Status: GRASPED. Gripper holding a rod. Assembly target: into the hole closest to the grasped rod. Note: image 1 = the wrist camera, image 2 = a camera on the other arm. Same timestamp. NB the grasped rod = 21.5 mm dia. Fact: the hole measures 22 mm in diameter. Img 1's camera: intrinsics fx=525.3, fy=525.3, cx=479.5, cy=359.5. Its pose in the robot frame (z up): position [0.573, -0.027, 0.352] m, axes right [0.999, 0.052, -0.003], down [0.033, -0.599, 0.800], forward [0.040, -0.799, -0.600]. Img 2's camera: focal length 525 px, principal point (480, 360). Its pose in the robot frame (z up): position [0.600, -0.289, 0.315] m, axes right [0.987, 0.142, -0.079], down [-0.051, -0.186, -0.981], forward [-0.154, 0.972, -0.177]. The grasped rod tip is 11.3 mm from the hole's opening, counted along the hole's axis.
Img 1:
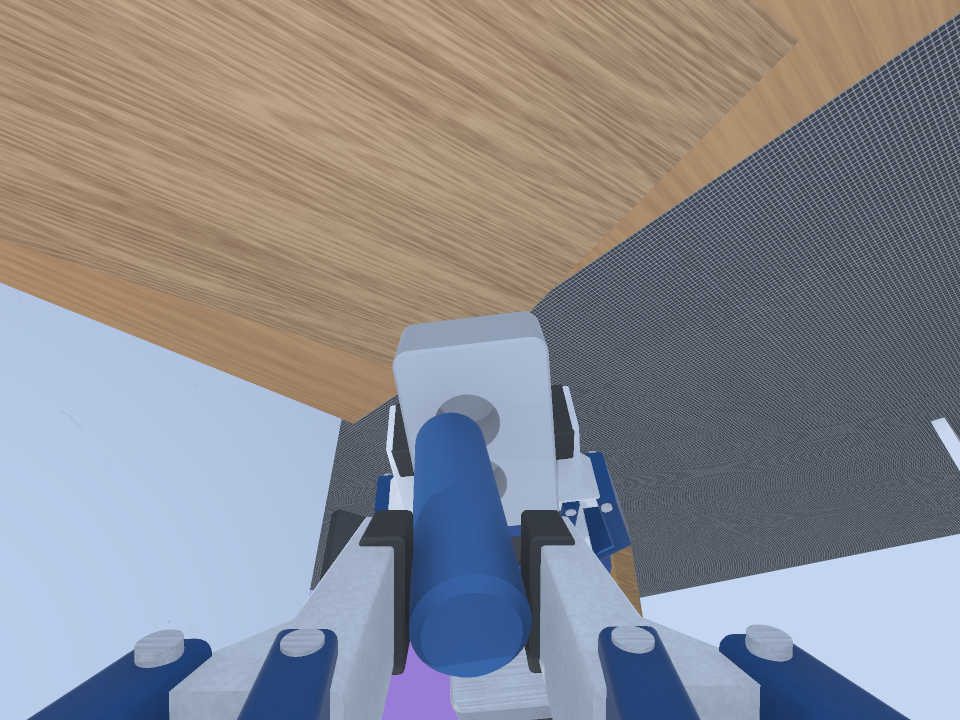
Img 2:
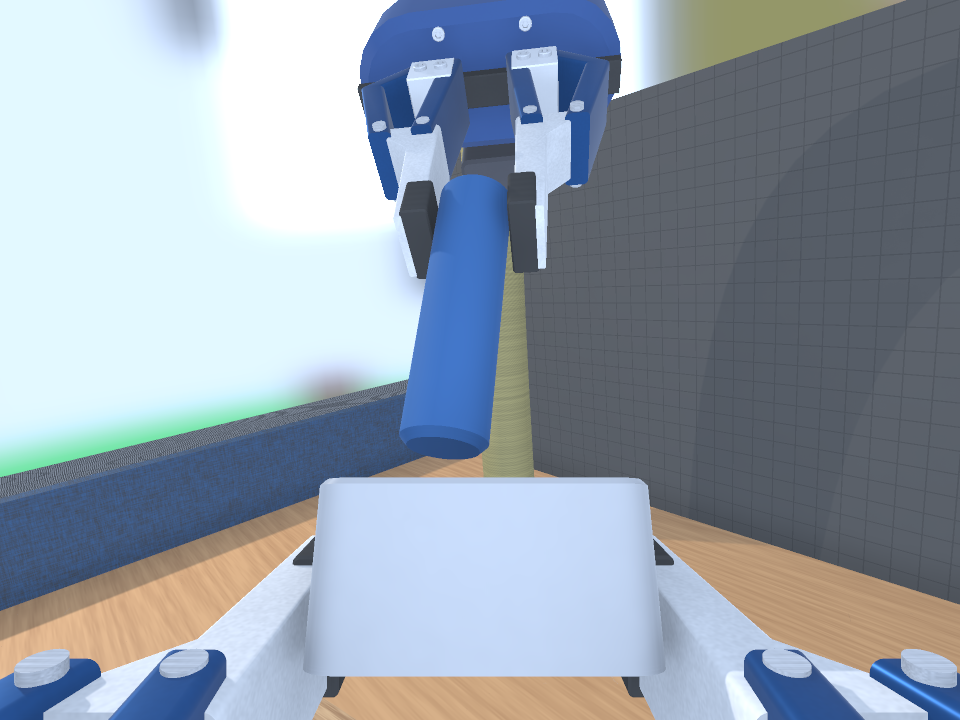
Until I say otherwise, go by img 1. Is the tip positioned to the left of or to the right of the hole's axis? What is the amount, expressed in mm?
Left, 6 mm
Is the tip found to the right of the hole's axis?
No
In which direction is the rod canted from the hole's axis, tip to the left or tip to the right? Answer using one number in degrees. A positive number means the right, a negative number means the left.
-4
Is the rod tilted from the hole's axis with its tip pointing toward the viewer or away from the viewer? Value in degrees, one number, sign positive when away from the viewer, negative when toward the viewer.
9
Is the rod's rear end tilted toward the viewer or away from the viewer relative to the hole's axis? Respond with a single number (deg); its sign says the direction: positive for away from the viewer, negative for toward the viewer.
-9
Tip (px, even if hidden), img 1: (449, 442)
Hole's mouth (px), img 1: (467, 423)
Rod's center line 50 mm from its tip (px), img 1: (460, 536)
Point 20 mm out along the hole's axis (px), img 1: (467, 458)
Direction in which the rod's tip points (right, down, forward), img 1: [-0.10, -0.27, 0.96]
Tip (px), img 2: (443, 448)
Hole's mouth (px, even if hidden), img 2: (465, 498)
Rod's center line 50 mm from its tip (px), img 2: (466, 274)
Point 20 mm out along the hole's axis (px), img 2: (466, 411)
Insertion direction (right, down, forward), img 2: [0.00, 0.95, -0.32]
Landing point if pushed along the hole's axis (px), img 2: (441, 498)
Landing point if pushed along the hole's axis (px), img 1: (450, 423)
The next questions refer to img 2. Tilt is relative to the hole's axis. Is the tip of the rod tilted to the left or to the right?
The tip is tilted to the left.
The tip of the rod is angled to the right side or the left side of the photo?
It is angled to the left side.
